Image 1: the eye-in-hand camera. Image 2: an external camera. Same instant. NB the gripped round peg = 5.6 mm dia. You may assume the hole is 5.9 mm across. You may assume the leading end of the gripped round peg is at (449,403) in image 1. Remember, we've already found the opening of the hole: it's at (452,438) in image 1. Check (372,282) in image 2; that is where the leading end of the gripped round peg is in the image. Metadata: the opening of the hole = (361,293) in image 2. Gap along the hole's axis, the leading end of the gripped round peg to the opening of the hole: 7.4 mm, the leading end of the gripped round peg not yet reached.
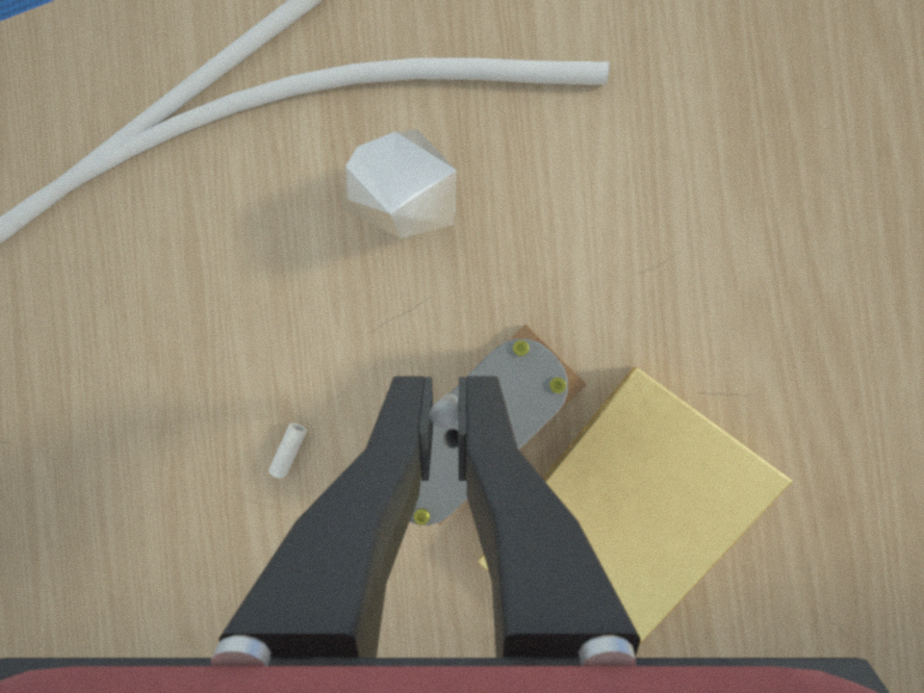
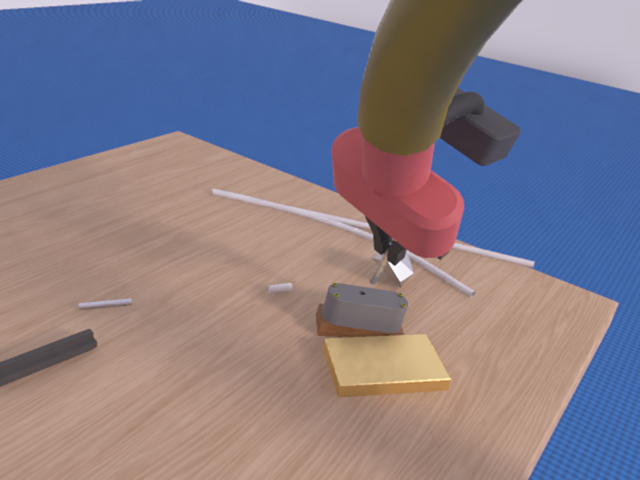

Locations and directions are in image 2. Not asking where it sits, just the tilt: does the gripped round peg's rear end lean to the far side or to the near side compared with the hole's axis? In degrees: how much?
near side, 5 degrees
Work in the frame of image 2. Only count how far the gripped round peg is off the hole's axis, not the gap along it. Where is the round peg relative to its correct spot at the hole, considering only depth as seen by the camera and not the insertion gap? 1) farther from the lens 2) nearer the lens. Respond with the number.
1
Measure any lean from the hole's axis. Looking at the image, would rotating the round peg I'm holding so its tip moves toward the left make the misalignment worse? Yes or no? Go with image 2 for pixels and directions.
Yes
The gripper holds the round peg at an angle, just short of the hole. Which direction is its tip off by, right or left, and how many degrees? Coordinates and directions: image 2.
Left, 9 degrees
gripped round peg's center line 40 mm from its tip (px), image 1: (444,413)
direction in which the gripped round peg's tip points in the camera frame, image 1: [0.00, 0.07, 1.00]
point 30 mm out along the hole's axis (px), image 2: (371,261)
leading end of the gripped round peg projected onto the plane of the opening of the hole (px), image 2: (370,289)
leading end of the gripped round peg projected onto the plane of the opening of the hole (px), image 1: (454,402)
